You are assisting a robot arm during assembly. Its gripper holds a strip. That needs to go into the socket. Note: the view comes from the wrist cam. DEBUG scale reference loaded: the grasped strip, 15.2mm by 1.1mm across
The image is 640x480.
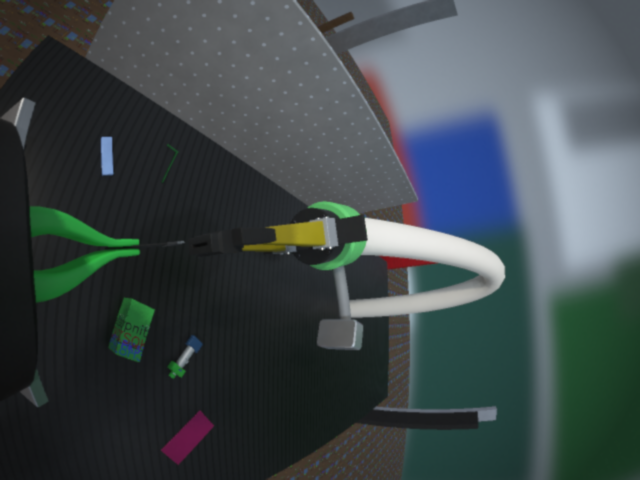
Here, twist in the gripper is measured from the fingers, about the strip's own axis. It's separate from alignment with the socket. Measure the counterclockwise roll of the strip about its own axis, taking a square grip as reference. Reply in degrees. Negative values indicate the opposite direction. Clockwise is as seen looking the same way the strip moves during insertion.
7

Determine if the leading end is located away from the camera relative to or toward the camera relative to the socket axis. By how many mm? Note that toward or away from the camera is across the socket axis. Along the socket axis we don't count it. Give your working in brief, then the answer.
Leading end at [179, 243], socket at [199, 245]
Gap along the axis ≈ 10.5 mm
Pushed straight in, it lands at [194, 242]
Its miss has a component of 4.7 px away from the camera
Scale that way ≈ 0.93 px/mm
Offset = 4.7 / 0.93 = 5.1 mm
So: 5.1 mm away

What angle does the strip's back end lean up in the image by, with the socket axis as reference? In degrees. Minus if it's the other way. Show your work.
Leading end at [179, 243]
30 mm back along its center line: [129, 247]
If it were straight, that would be at [132, 245]
The difference has a component of 1.5 px down in the image
At about 1.98 px/mm, that's 1.5 / 1.98 = 0.8 mm
Its back end leans asin(0.8 / 30) = 2° that way, so its leading end points up in the image
So: -2

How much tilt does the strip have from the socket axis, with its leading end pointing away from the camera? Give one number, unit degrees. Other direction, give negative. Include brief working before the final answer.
If it were straight, the strip would be seen about 59° from end-on
It's seen about 71° from end-on
Its back end leans 71 - 59 = 12° away from the camera, so its leading end points toward the camera
So: -12

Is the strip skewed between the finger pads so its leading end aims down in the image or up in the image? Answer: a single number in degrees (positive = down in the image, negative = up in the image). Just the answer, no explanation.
-3

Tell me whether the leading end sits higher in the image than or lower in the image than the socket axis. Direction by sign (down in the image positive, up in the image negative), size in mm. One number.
-1.6

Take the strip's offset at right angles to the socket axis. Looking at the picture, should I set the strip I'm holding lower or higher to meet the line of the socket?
lower

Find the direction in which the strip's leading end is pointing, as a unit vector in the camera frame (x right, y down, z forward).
[0.63, -0.05, 0.77]
